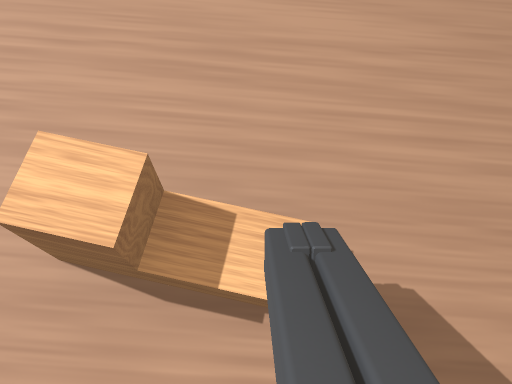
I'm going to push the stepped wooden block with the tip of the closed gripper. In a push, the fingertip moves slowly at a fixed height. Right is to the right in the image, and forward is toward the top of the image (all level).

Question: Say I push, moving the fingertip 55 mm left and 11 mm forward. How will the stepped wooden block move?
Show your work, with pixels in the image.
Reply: The push goes from (300, 250) to (133, 215).
In the image, it goes mostly left.
The center of mass is at (150, 228). Projected to the push's height, it's at (142, 215).
The push's line passes through the center of mass.
Pushing left, through the center of mass, slides it with almost no turn.
Answer: It slides along with almost no turn.

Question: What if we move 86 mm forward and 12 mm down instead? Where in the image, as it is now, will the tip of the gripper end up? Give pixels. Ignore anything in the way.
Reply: (288, 62)

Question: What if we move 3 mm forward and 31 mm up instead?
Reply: (313, 207)

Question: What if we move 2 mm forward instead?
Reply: (299, 244)
